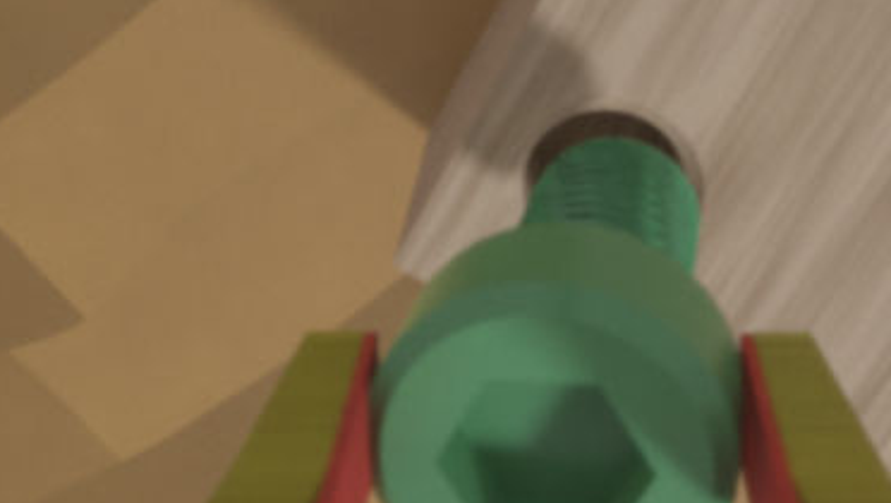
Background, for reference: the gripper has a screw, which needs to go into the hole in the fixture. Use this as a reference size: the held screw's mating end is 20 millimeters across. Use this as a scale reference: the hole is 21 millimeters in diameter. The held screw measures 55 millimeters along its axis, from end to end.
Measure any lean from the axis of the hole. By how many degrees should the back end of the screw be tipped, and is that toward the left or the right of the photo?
8°, toward the right.
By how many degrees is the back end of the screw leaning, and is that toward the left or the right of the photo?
8°, toward the left.
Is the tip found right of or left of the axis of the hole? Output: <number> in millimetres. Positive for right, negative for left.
1.0
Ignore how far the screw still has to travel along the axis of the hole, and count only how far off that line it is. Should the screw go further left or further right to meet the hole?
left
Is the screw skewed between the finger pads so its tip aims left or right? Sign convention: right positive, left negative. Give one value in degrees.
8
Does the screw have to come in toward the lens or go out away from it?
out
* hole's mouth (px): (604, 193)
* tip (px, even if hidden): (615, 214)
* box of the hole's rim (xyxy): [521, 114, 687, 269]
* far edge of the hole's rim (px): (611, 269)
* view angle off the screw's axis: 22°
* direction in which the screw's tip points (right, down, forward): [0.14, -0.33, 0.93]
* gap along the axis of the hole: 13.3 mm
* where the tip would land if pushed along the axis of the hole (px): (611, 174)
